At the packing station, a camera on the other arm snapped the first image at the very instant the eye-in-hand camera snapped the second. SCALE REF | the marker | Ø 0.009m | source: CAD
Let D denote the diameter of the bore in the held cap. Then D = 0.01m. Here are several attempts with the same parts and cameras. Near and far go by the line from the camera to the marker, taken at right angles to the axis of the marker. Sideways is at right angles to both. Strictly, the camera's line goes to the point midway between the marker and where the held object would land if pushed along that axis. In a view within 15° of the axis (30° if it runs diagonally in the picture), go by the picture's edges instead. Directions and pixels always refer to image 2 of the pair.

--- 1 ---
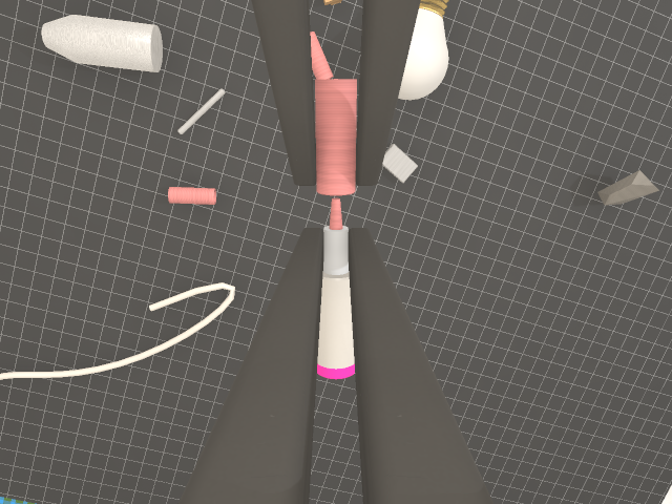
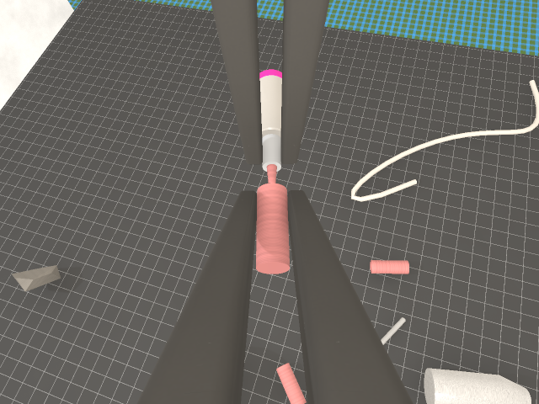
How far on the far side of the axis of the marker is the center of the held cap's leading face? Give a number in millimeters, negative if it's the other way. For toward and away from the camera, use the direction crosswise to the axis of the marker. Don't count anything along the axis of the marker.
0
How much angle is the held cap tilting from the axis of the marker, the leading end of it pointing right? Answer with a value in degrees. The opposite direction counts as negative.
0
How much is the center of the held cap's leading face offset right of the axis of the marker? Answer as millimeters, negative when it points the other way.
0
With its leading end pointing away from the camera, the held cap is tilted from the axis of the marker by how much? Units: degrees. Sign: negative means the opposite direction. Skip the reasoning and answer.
0
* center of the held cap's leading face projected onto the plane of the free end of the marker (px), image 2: (272, 186)

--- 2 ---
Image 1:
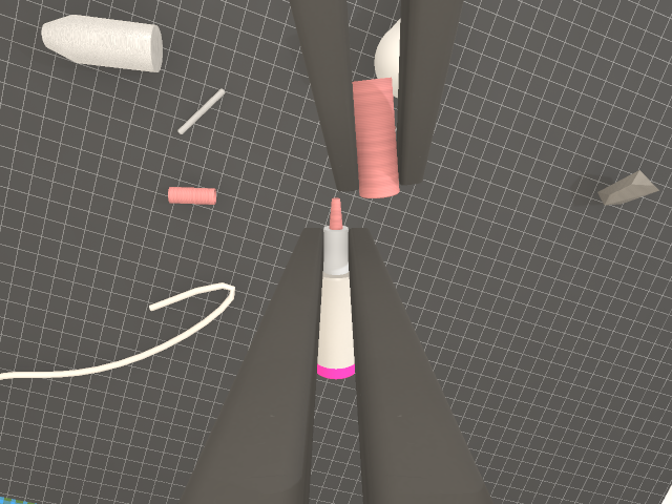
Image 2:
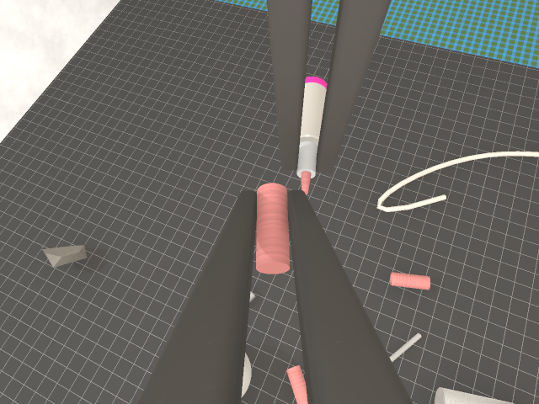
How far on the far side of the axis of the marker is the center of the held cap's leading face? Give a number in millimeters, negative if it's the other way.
-3
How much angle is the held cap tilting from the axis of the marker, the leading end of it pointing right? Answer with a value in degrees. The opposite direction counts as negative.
-6
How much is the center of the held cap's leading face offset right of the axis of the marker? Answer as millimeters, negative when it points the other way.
-14
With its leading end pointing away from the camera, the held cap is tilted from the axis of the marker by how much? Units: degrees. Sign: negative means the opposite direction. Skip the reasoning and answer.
0
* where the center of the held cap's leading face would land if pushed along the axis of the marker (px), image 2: (272, 186)

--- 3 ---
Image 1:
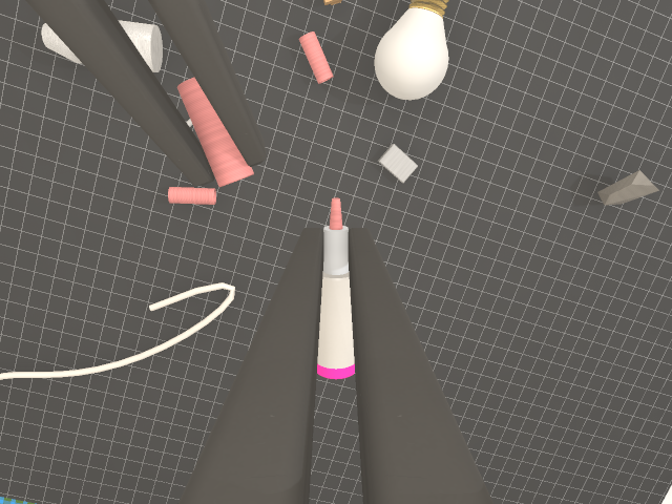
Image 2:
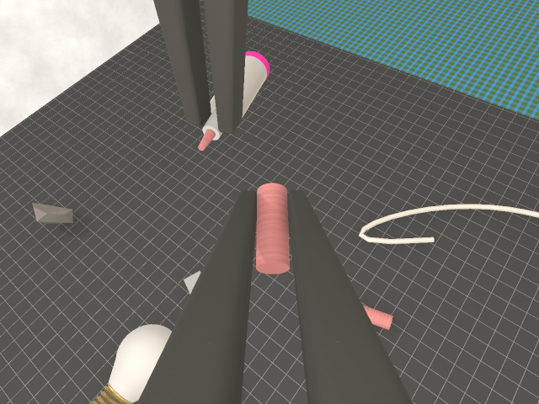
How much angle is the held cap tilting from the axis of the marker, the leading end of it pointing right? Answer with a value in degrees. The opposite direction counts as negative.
-21
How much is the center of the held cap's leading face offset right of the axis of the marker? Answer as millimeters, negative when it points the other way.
34
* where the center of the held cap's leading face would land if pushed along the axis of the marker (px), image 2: (275, 183)

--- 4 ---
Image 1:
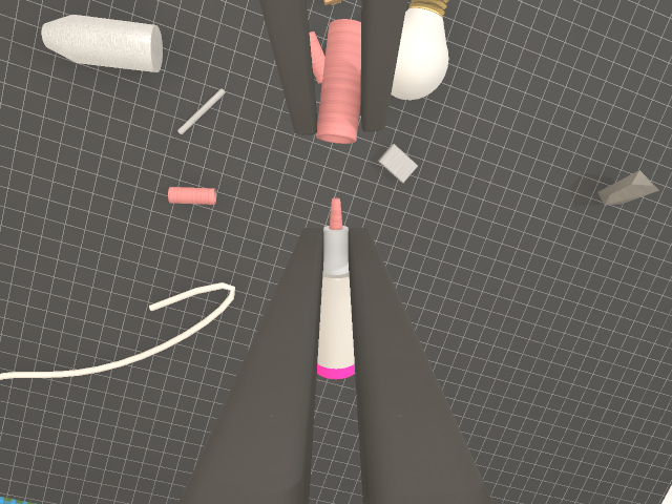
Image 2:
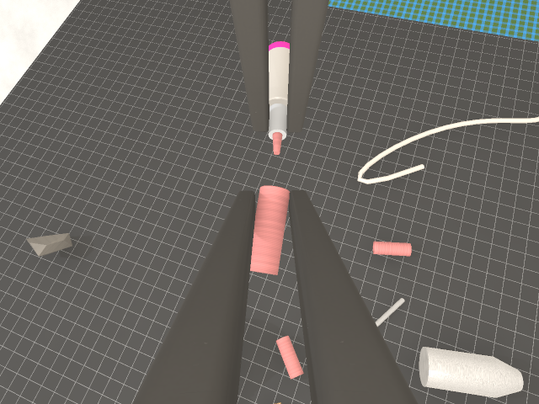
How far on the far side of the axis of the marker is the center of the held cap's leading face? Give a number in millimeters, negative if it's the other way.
0
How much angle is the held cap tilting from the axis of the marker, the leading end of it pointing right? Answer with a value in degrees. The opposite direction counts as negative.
6
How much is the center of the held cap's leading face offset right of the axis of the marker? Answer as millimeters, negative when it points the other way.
0
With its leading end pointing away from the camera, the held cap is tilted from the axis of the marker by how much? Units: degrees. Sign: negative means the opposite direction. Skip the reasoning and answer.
-17
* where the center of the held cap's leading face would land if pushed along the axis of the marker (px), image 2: (276, 152)

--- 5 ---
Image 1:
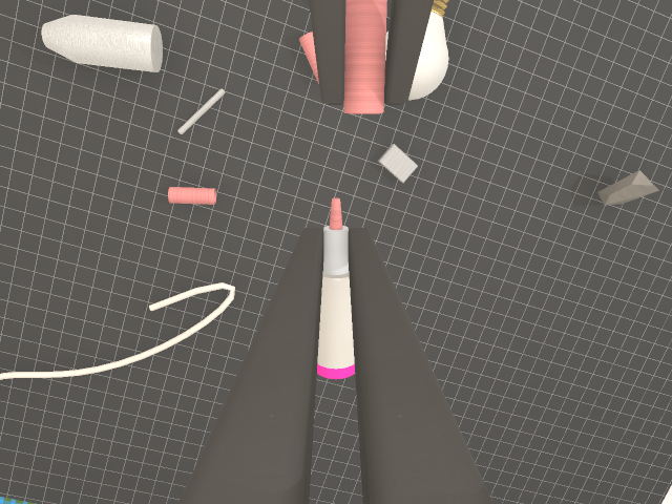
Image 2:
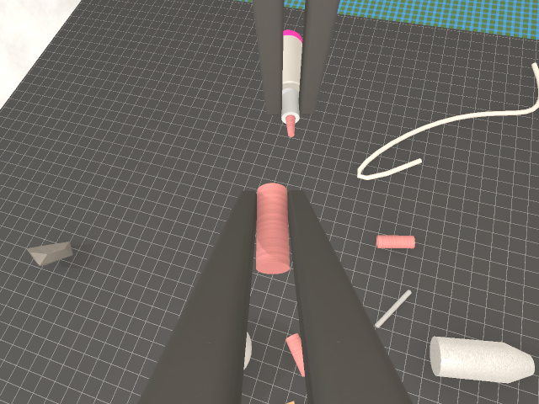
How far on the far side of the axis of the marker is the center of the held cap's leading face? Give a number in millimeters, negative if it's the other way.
4
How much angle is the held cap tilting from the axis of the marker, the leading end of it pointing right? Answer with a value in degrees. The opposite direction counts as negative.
0
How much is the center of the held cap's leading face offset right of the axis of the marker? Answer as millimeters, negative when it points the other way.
-9
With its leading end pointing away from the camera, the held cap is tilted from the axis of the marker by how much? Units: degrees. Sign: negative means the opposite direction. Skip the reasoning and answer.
0
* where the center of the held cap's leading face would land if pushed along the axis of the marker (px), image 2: (271, 141)

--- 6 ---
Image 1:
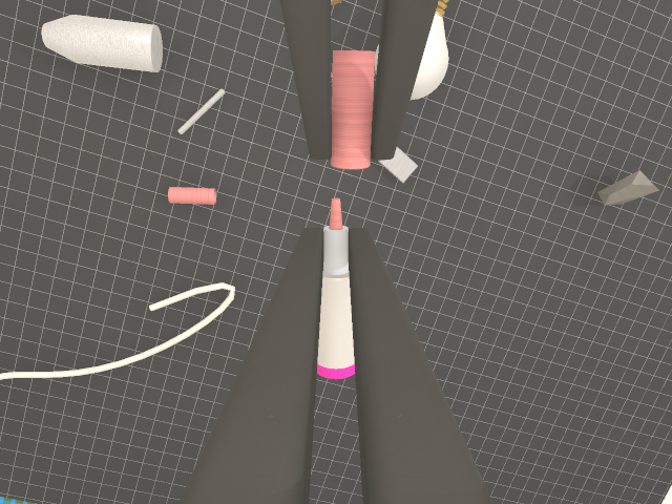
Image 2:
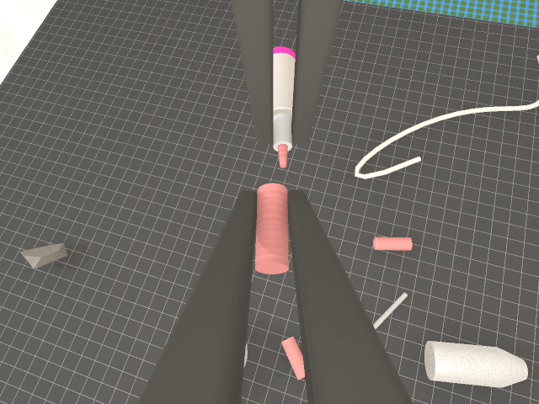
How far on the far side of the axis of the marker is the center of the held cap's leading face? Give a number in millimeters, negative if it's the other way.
3
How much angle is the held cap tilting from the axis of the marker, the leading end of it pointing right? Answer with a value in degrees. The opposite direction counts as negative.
1
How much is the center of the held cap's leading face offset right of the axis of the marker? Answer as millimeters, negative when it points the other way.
-5
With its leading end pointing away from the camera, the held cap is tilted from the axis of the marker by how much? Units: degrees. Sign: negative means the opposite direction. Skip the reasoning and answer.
3
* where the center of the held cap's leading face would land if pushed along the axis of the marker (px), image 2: (272, 169)
